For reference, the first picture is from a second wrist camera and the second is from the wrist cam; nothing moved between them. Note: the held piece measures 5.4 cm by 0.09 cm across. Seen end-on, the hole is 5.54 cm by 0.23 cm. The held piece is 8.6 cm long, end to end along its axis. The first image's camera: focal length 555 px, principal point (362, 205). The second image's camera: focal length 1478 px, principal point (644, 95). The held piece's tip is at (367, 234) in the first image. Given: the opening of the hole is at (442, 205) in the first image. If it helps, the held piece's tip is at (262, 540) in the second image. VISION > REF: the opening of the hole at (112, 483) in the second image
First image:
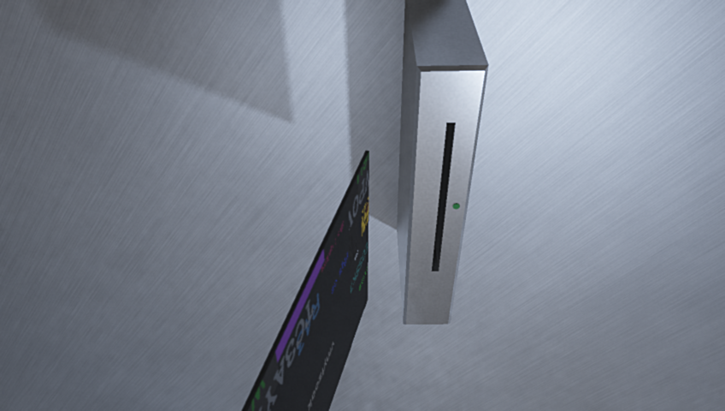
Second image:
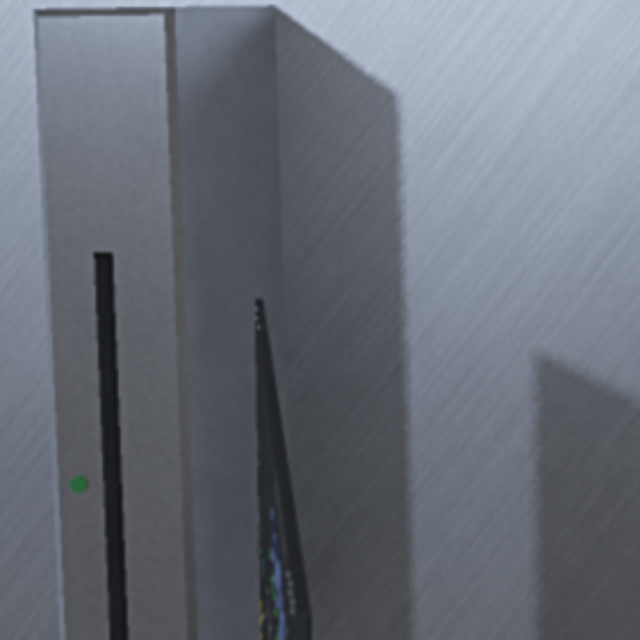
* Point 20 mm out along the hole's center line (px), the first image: (450, 258)
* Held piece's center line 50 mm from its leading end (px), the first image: (297, 407)
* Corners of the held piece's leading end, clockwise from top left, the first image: (365, 154), (369, 155), (368, 296), (365, 296)
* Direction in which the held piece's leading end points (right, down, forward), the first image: [0.28, -0.64, 0.71]
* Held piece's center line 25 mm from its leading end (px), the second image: (270, 635)
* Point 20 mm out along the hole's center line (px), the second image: (44, 545)
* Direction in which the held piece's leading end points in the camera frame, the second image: [-0.28, -0.06, 0.96]
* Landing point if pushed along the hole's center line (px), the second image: (291, 500)
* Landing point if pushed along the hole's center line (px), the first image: (366, 200)
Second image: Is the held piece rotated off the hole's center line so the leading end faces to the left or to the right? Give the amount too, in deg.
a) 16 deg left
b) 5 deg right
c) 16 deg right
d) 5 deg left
a
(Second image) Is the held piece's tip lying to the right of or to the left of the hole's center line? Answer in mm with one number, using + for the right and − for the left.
21.1
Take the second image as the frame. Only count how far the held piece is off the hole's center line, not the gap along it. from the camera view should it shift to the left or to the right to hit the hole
to the left
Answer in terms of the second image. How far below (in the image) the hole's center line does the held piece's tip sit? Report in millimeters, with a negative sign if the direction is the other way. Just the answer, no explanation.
2.1
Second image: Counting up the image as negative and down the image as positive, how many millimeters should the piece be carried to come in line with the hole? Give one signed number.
-2.1 mm
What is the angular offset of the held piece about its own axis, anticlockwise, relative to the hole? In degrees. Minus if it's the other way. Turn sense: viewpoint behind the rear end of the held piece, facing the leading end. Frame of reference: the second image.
-1
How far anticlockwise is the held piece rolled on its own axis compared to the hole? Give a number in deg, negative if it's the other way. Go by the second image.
-1
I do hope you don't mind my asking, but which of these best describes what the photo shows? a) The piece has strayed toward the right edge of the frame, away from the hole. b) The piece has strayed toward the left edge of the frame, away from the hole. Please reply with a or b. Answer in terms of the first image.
b
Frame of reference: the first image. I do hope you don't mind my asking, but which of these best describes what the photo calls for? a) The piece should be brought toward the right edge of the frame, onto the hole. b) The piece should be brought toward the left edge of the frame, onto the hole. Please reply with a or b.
a
